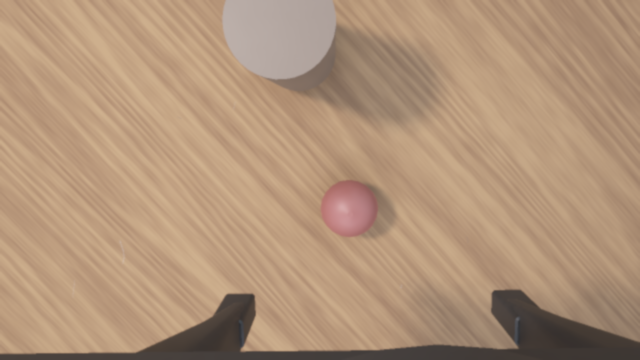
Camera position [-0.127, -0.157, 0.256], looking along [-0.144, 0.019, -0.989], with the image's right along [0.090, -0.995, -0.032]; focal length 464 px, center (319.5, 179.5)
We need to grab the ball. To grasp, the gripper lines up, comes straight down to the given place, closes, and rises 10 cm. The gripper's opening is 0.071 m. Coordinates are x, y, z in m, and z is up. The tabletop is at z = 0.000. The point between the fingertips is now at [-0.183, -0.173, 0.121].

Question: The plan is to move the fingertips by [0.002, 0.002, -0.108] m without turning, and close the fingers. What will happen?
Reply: It's held firmly, and lifts cleanly.
